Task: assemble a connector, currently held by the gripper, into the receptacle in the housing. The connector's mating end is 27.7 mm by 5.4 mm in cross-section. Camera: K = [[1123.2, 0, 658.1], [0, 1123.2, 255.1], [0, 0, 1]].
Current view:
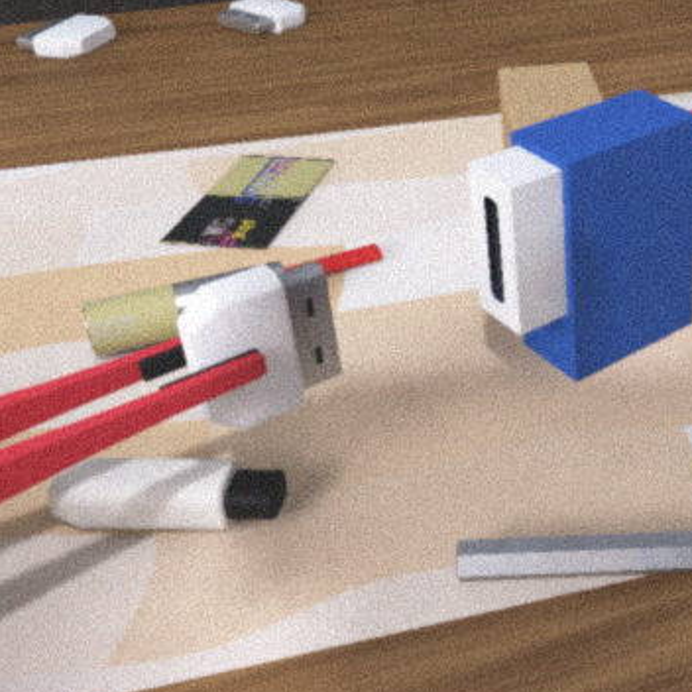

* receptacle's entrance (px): [494, 250]
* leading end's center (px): [328, 318]
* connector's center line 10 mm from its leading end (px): [284, 336]
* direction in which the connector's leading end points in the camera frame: [0.75, -0.34, 0.57]
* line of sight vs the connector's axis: 71°
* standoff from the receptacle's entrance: 0.0427 m
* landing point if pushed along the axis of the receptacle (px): [495, 251]
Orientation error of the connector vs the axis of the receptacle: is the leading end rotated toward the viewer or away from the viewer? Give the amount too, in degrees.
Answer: 0°
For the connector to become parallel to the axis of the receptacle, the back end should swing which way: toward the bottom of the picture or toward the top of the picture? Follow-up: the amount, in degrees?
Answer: 0°
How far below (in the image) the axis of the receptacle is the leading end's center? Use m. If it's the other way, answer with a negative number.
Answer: 0.0001
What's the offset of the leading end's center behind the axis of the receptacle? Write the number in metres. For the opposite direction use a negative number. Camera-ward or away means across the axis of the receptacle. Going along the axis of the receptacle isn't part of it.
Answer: -0.0002
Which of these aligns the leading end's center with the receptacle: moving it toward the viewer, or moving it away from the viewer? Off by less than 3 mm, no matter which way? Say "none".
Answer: none
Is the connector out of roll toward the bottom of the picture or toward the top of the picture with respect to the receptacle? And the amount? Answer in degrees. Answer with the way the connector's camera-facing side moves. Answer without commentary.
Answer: 0°
